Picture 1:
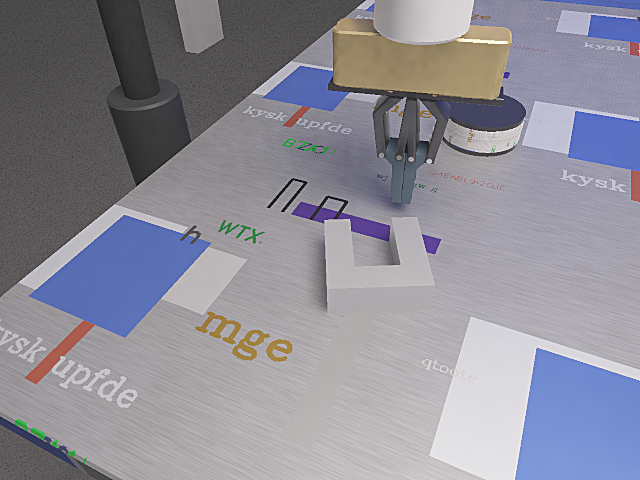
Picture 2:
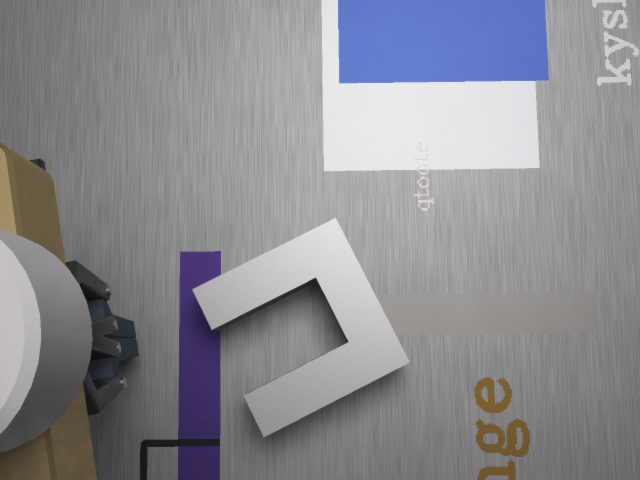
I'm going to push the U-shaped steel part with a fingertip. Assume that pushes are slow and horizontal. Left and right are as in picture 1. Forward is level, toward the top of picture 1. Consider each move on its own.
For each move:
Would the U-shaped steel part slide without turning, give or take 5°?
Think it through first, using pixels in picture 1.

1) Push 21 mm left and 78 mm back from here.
Center of mass: (375, 266)
Path: (402, 195) to (388, 254)
Looking along the push, its line passes 8 mm left of the center of mass.
Pushing on the left turns it clockwise.
Answer: No.

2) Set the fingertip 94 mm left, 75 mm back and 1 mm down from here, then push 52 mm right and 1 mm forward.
Center of mass: (375, 266)
Path: (299, 253) to (362, 251)
Looking along the push, its line passes 19 mm left of the center of mass.
Pushing on the left turns it clockwise.
Answer: No.

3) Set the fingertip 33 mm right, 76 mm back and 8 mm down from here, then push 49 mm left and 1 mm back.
Center of mass: (375, 266)
Path: (453, 257) to (393, 259)
Looking along the push, its line passes 16 mm right of the center of mass.
Pushing on the right turns it counterclockwise.
Answer: No.

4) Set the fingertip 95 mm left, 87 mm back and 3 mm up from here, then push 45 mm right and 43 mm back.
Center of mass: (375, 266)
Path: (297, 261) to (357, 300)
Looking along the push, its line passes 38 mm right of the center of mass.
Pushing on the right turns it counterclockwise.
Answer: No.

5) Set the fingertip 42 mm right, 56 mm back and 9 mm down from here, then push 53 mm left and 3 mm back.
Center of mass: (375, 266)
Path: (458, 241) to (397, 245)
Looking along the push, its line passes 32 mm right of the center of mass.
Pushing on the right turns it counterclockwise.
Answer: No.

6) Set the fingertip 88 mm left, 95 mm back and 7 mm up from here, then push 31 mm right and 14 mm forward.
Center of mass: (375, 266)
Path: (305, 264) to (344, 251)
Looking along the push, its line passes 20 mm left of the center of mass.
Pushing on the left turns it clockwise.
Answer: No.

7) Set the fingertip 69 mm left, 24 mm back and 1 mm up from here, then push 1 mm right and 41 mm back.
Center of mass: (375, 266)
Path: (329, 212) to (330, 243)
Looking along the push, its line passes 34 mm right of the center of mass.
Pushing on the right turns it counterclockwise.
Answer: No.
